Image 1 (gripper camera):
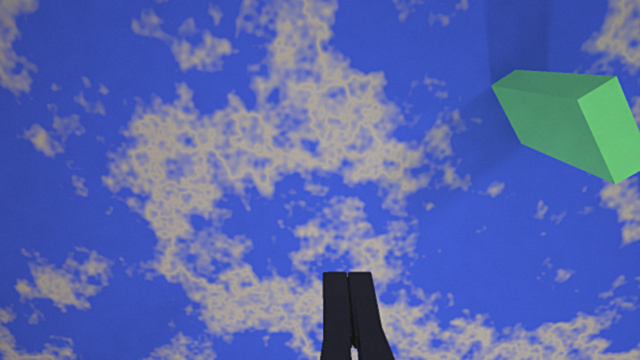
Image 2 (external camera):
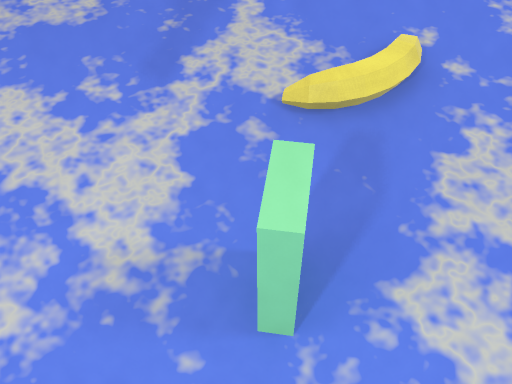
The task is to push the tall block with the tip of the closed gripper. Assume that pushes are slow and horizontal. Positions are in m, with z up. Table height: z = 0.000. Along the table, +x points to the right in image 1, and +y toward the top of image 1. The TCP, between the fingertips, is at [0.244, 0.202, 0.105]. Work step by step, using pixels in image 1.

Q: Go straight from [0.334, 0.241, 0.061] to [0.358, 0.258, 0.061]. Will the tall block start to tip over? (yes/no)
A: Center of mass: [557, 117]
Path: [527, 157] to [585, 123]
The push is 0.061 m up, and the edge of the base is 0.008 m past the center of mass.
Tipping takes table friction over about 0.1, and most tables have more.
Answer: yes
